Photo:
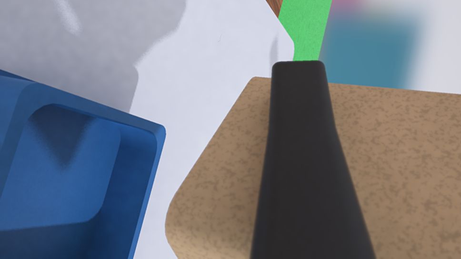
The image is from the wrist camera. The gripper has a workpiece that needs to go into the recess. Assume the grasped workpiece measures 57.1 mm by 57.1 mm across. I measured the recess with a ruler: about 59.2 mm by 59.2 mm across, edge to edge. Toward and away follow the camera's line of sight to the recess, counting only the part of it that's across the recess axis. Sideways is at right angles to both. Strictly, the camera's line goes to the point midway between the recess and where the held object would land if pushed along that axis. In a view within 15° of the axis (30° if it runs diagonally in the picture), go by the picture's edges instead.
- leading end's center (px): [237, 196]
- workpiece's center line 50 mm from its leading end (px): [418, 240]
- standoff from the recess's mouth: 46 mm
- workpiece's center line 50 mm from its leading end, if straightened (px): [416, 245]
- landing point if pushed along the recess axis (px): [120, 163]
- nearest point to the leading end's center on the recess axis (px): [212, 251]

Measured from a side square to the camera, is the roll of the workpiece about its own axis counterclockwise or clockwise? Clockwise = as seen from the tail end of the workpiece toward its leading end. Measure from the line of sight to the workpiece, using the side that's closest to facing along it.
clockwise

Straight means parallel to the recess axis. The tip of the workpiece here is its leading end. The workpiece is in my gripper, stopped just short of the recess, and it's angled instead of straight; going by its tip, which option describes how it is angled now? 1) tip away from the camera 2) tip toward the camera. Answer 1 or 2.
1

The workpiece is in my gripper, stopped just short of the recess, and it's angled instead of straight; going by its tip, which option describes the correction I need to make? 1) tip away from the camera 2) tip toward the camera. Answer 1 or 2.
2

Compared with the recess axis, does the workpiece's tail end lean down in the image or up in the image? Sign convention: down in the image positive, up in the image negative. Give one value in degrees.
-1

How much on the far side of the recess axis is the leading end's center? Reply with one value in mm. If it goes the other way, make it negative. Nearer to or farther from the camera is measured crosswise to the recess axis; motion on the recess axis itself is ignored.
7

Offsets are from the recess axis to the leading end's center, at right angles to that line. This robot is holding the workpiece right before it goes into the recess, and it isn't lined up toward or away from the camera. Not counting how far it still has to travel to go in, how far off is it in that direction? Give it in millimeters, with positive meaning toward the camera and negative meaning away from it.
-7 mm
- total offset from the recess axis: 18 mm
